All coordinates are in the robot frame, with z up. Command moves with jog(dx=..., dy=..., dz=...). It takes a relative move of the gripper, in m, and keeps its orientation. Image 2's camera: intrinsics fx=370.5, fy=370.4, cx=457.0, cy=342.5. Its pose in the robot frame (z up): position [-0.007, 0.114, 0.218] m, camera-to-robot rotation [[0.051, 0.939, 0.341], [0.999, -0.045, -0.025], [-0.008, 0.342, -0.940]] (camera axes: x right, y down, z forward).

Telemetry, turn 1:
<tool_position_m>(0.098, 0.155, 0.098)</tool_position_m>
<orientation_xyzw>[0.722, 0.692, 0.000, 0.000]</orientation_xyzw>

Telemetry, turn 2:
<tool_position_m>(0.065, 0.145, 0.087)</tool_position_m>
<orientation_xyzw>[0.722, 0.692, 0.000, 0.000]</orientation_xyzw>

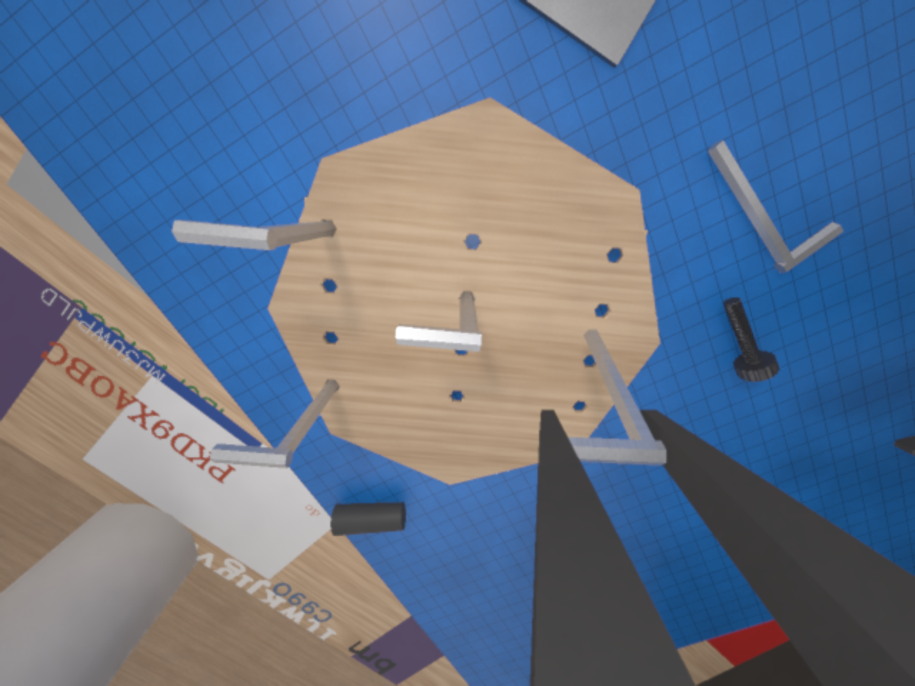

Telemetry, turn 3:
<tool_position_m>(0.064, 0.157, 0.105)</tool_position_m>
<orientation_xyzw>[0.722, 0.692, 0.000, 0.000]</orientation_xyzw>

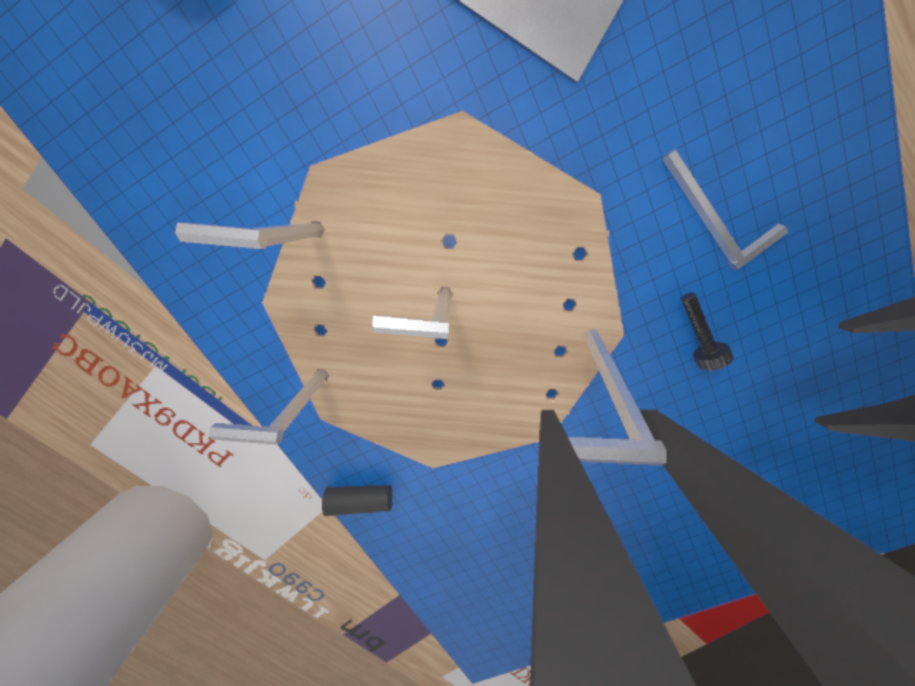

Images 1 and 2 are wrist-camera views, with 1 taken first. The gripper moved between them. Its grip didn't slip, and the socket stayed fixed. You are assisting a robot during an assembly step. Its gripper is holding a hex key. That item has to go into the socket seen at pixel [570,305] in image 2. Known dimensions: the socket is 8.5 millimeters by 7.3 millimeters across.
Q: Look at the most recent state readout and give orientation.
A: [0.722, 0.692, 0.000, 0.000]
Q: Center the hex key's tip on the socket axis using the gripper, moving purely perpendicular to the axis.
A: jog(dx=-0.004, dy=0.001, dz=0.000)
